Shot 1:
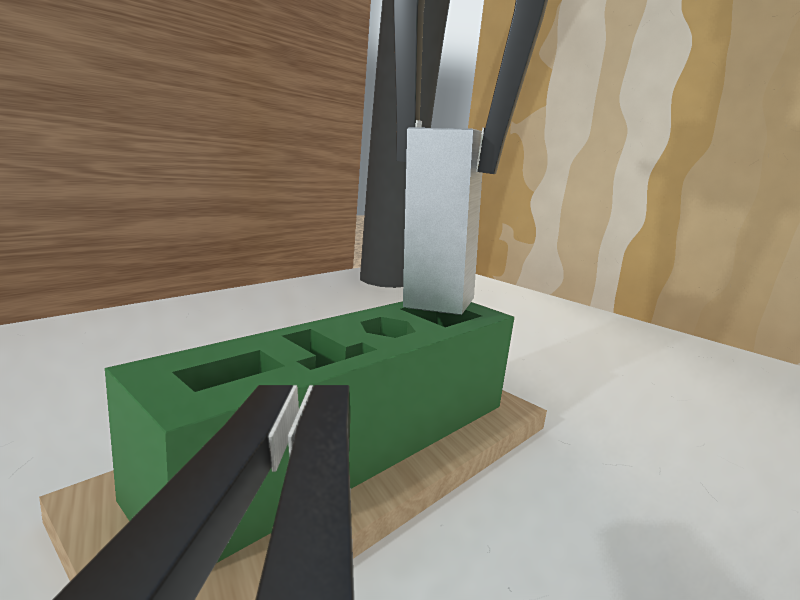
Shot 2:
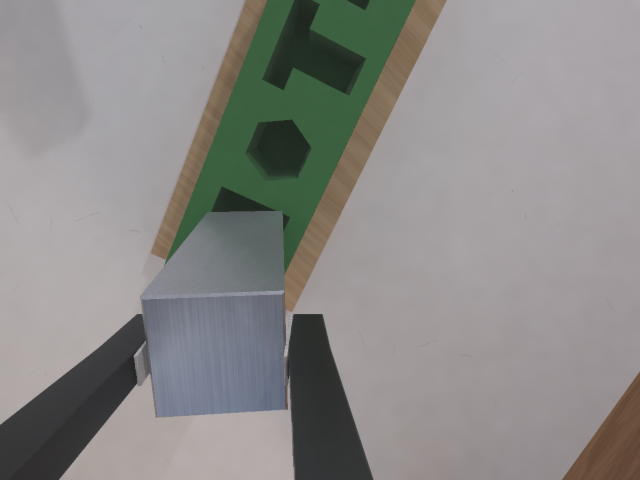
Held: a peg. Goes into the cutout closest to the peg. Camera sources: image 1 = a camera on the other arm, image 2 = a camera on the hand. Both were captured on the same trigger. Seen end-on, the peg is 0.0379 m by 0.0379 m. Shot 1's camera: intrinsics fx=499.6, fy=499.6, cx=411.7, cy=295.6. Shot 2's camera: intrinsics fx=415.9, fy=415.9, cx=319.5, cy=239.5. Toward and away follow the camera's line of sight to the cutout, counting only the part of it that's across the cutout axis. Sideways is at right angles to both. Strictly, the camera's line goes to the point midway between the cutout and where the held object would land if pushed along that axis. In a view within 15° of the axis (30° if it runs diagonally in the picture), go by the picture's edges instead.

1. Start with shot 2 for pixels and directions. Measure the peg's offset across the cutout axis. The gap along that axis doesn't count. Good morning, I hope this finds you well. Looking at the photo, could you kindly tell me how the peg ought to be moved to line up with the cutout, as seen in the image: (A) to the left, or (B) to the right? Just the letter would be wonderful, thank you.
A
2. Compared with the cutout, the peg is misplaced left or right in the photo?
Right
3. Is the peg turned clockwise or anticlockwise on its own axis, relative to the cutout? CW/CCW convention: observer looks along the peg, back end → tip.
Anticlockwise
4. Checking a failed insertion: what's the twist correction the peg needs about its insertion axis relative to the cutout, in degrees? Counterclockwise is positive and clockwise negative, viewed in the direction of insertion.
-25.3°
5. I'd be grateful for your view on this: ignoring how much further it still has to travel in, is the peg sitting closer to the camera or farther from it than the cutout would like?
farther
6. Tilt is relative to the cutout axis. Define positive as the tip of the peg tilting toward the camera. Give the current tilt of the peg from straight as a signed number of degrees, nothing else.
-2.5
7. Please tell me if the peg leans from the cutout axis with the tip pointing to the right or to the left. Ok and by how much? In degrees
3.2° left
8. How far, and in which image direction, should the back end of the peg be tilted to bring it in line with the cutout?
3.2° to the left
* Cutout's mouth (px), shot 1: [441, 312]
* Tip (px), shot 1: [439, 303]
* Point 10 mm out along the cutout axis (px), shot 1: [443, 297]
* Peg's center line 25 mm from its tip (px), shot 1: [441, 265]
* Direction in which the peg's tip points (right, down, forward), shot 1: [-0.03, 0.96, 0.28]
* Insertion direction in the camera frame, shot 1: [-0.10, 0.95, 0.29]
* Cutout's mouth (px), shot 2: [242, 234]
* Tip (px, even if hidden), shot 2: [247, 246]
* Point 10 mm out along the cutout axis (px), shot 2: [239, 239]
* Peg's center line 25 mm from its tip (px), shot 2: [243, 261]
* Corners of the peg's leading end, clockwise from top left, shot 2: [209, 213], [281, 211], [282, 277], [214, 280]
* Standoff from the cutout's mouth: 4.1 mm
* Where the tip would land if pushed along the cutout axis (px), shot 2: [248, 244]
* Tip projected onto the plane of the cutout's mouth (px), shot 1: [438, 309]
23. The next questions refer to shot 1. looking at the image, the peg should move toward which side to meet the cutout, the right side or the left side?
the right side
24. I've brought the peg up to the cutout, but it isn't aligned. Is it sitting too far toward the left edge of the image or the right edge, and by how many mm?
The left edge, 1.7 mm
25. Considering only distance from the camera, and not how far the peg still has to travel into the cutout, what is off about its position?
It is too far from the camera
